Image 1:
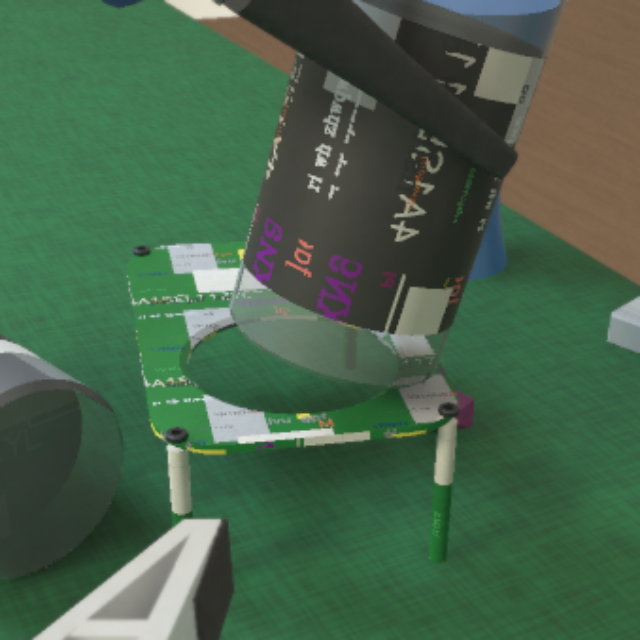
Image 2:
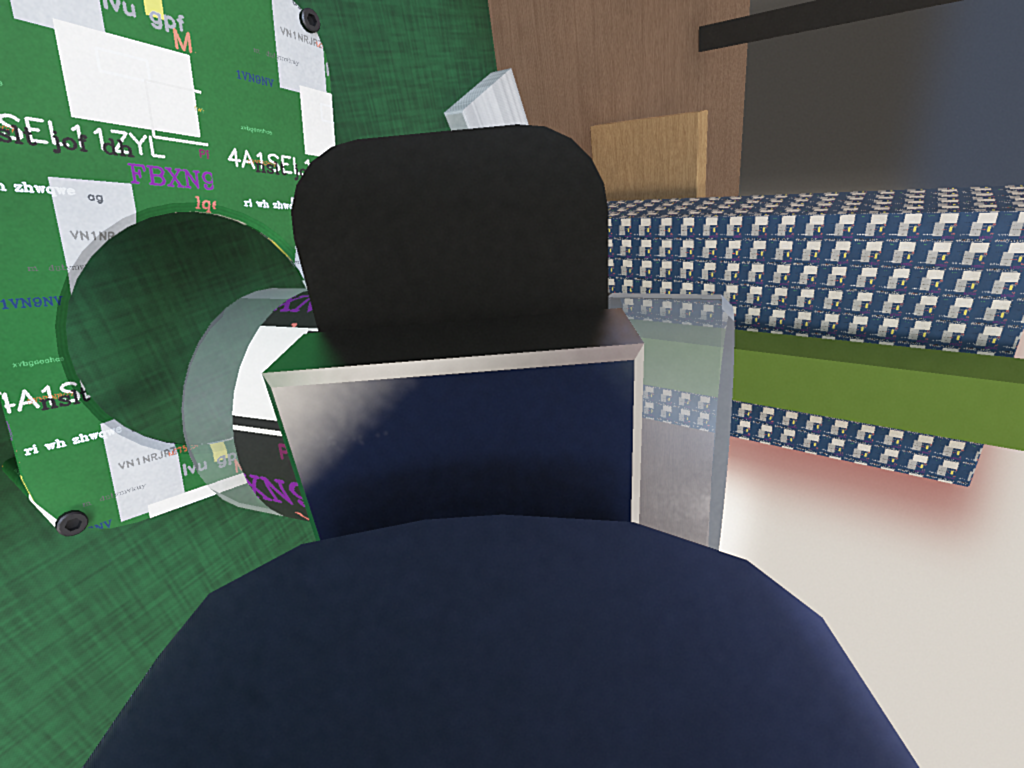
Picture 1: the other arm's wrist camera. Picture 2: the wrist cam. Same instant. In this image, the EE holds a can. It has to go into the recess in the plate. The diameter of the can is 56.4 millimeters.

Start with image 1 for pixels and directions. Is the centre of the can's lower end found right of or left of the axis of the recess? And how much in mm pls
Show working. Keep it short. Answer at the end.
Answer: Leading end at (333,341), recess at (294,357)
Gap along the axis ≈ 12.7 mm
Pushed straight in, it lands at (332,383)
Its miss has a component of 38.6 px right
Scale that way ≈ 3.68 px/mm
Offset = 38.6 / 3.68 = 10.5 mm
Answer: Right, 10.5 mm

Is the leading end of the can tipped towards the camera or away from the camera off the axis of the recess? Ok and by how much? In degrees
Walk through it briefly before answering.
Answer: If it were straight, the can would be seen about 63° from end-on
It's seen about 69° from end-on
Its tail end leans 69 - 63 = 6° away from the camera, so its leading end points towards the camera
Answer: Towards, 6 degrees

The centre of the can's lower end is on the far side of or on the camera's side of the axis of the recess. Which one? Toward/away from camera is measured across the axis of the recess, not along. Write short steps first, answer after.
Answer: Image 1: leading end at (333,341), recess at (294,357)
Image 2: leading end at (278,398), recess at (216,333)
Let g be the gap along the axis, d the offset away from image 1's camera, and s the offset to the right in image 1
s ≈ 10.5 mm
In image 1 it looks 4.2 mm out along the axis: 0.88 g + 0.47 d - 0.01 s = 4.2
In image 2 it looks 12.8 mm across the axis (down is positive): -0.98 d - 0.17 s = 12.8
Solving: g = 12.8 mm, d = -14.9 mm
Answer: Camera's side

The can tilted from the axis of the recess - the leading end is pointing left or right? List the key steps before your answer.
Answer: Leading end at (333,341)
50 mm back along its center line: (389,159)
If it were straight, that would be at (335,155)
The difference has a component of 54.3 px right
At about 4.12 px/mm, that's 54.3 / 4.12 = 13.2 mm
Its tail end leans asin(13.2 / 50) = 15° that way, so its leading end points left
Answer: Left

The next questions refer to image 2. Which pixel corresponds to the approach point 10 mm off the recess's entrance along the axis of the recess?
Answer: (236,337)

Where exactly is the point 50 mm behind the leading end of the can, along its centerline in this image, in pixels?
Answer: (451,416)

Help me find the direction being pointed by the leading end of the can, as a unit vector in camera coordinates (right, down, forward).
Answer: [-0.94, -0.07, 0.34]

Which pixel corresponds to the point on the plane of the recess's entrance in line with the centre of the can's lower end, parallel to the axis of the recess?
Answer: (253,389)
